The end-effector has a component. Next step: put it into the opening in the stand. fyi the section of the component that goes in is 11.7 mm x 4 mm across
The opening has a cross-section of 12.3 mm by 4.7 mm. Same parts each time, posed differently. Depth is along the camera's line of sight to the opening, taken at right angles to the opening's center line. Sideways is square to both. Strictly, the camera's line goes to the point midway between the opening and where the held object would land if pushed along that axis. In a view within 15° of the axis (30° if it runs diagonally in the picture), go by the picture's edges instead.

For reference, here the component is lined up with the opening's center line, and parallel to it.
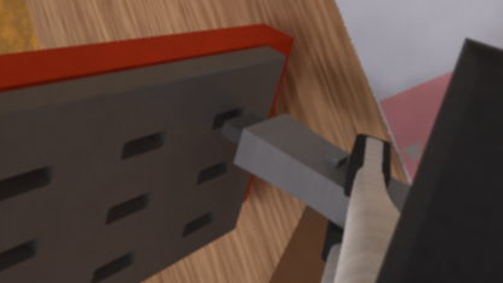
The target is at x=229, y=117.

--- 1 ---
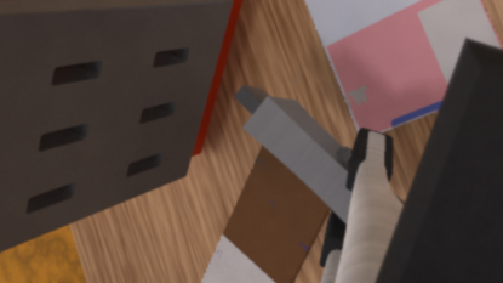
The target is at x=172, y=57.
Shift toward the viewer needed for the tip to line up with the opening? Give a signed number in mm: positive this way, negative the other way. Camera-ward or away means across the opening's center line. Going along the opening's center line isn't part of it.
3.8
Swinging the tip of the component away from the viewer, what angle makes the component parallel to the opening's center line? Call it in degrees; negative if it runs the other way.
8
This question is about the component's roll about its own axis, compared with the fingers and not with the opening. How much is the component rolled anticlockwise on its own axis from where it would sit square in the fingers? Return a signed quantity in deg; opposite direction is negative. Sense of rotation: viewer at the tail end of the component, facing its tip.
-19

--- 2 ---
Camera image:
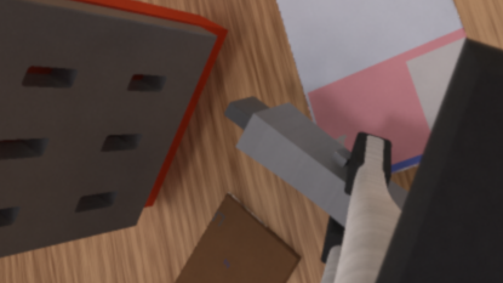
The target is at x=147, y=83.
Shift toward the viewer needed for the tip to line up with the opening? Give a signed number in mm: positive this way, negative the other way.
9.0
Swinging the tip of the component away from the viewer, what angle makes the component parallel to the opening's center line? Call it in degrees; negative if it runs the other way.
9
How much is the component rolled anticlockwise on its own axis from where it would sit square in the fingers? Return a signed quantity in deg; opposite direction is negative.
-5

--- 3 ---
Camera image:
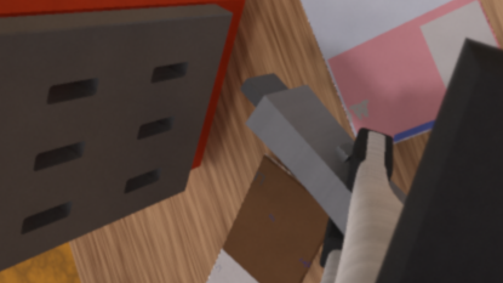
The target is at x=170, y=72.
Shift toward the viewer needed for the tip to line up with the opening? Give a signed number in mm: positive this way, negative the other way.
4.9
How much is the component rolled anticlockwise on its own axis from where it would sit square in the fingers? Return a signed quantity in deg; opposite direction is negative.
0

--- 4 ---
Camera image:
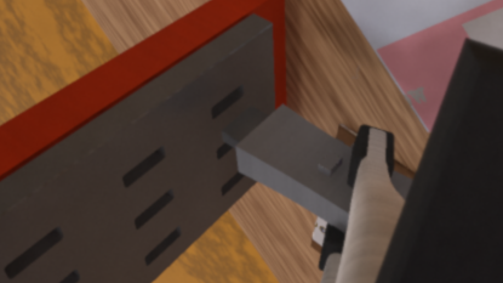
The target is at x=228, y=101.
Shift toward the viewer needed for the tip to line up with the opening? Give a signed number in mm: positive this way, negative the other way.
-2.2
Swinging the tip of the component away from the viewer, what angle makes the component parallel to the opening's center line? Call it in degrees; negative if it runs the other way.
0
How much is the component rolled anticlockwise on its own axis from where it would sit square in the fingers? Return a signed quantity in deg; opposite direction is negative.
27

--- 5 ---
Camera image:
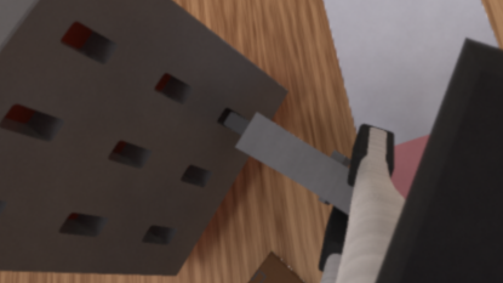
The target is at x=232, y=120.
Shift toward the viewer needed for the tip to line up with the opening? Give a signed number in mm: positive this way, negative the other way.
0.0
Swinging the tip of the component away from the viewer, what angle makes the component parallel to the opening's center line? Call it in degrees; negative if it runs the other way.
0
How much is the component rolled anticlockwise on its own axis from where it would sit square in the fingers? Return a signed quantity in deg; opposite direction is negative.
-30
